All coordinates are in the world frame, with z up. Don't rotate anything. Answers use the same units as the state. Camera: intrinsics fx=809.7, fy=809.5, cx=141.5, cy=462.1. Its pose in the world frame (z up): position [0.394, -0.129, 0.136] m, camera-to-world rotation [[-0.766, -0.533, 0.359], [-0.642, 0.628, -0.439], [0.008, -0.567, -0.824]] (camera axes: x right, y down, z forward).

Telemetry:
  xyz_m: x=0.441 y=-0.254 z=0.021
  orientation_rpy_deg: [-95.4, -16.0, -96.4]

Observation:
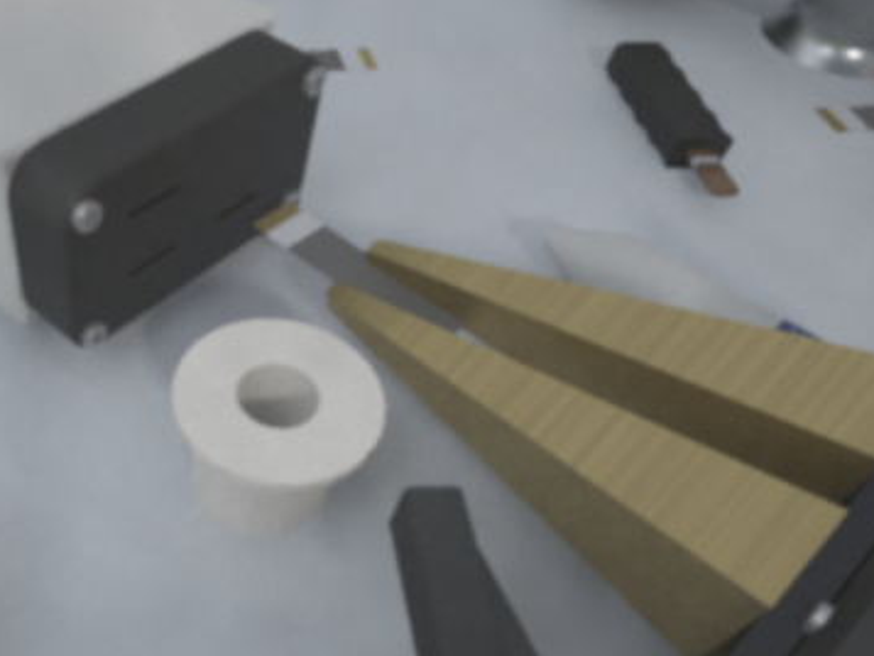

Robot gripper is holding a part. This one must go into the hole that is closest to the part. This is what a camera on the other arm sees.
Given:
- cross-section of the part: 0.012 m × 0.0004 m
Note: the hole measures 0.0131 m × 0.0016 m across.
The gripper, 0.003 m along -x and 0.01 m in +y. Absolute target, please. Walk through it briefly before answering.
Now at x=0.441 y=-0.254 z=0.021
Move by x=-0.003 y=0.010 z=0.000
x: 0.441 - 0.003 = 0.438
y: -0.254 + 0.010 = -0.244
z: 0.021 + 0.000 = 0.021
Answer: x=0.438 y=-0.244 z=0.021

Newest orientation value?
[-95.4, -16.0, -96.4]

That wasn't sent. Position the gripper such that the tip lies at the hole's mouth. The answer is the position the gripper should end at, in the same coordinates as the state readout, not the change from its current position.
x=0.448 y=-0.252 z=0.021
